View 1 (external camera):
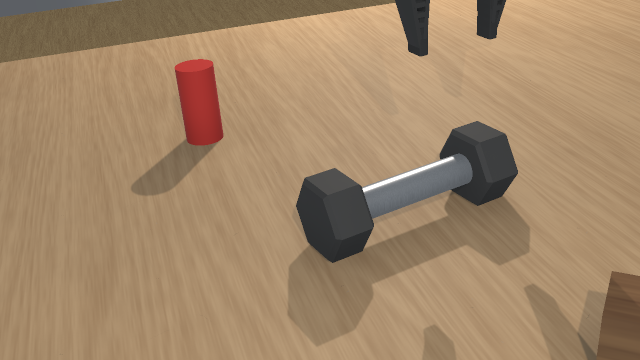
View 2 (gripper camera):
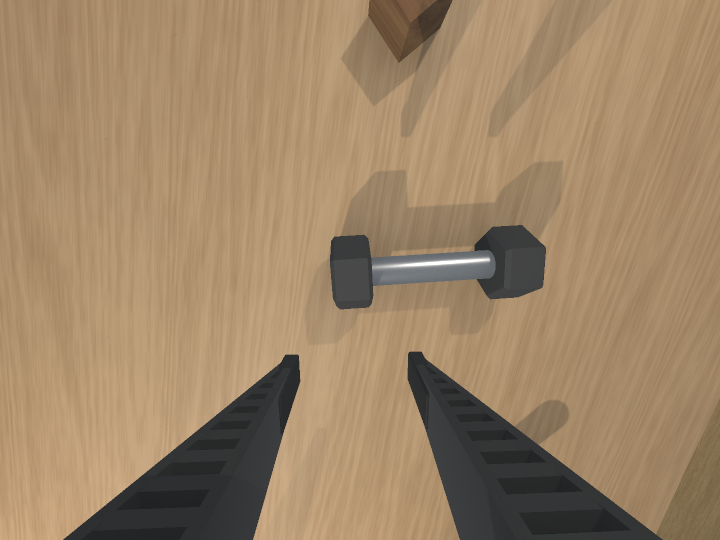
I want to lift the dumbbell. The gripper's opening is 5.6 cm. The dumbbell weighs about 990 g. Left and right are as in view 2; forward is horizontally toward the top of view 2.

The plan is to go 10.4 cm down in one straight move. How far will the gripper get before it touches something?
All the way
